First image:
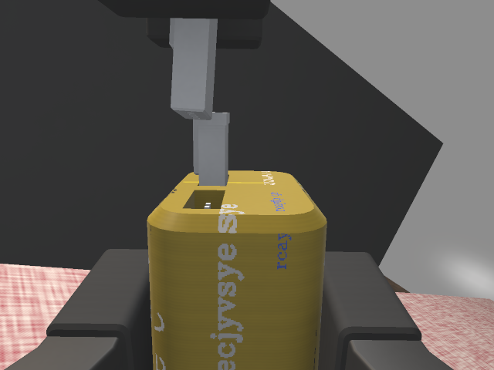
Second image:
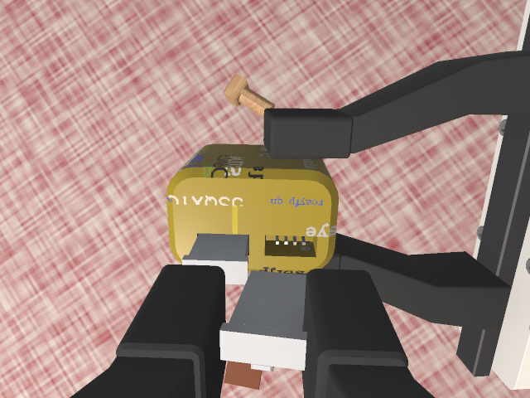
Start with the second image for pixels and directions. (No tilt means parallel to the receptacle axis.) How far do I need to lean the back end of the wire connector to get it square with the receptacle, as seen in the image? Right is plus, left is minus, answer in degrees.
7°

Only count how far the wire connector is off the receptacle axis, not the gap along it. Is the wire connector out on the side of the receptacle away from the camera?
Yes

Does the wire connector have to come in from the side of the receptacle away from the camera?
Yes

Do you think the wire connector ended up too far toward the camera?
No

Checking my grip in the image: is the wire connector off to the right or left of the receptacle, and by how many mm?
Left, 2.7 mm

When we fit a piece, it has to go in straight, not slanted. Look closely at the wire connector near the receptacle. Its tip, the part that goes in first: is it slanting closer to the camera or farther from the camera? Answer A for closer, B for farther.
B

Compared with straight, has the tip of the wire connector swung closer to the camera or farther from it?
farther

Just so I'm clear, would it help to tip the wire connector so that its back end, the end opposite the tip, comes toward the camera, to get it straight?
No
